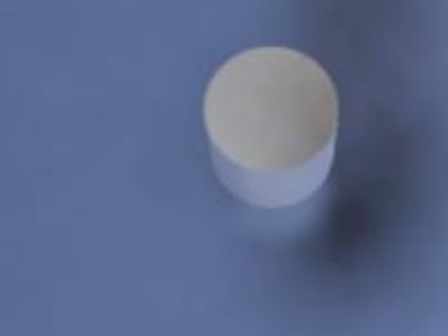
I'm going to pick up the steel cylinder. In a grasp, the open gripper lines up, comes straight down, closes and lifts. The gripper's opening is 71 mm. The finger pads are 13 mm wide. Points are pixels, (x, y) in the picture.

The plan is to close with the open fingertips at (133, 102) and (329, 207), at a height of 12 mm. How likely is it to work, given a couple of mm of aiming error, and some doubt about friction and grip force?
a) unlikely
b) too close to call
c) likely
b
